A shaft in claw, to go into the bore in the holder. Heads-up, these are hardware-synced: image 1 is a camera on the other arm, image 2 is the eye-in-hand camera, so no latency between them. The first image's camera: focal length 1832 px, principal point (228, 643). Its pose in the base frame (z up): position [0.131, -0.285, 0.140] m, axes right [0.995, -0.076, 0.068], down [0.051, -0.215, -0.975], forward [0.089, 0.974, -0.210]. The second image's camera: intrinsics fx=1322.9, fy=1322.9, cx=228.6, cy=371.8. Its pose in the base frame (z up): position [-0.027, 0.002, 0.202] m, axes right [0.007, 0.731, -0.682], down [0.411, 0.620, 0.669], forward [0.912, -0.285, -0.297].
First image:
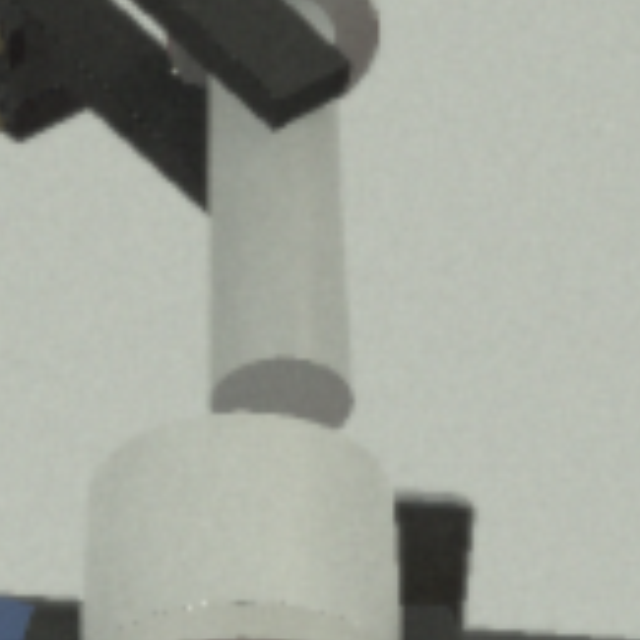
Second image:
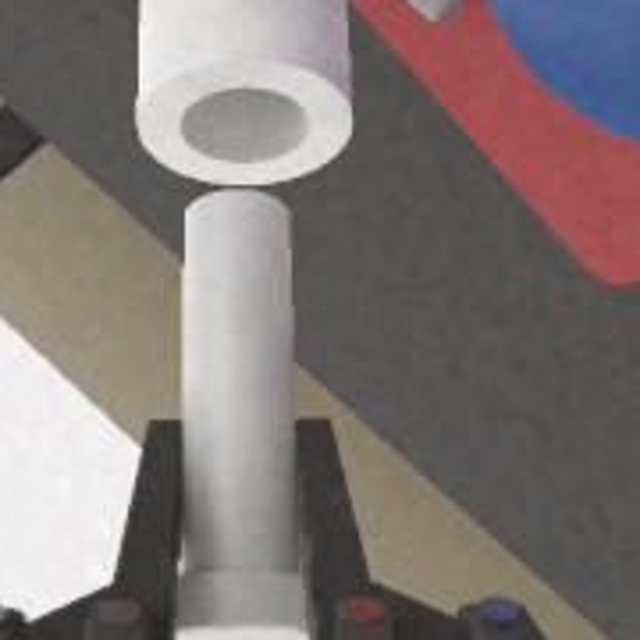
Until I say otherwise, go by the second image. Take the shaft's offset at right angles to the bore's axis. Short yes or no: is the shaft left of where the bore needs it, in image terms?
Yes
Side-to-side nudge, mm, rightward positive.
1.5 mm
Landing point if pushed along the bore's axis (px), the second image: (236, 144)
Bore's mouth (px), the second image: (245, 127)
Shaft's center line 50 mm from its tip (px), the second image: (240, 517)
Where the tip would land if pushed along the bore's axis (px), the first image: (283, 502)
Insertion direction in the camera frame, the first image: [0.00, 0.86, -0.52]
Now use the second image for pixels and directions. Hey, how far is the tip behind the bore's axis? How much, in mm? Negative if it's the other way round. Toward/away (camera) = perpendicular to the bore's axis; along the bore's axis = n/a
4.7
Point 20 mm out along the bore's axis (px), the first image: (239, 369)
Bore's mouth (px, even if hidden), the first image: (240, 507)
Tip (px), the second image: (236, 217)
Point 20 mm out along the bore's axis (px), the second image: (246, 235)
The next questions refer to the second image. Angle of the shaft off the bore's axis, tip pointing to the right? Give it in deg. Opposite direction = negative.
0
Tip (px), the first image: (281, 404)
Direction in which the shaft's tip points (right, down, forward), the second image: [-0.01, -0.91, 0.41]
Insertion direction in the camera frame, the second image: [-0.01, -0.91, 0.41]
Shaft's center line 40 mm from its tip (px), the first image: (275, 157)
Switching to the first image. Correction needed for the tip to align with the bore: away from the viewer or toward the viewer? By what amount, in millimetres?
Away, 0.8 mm
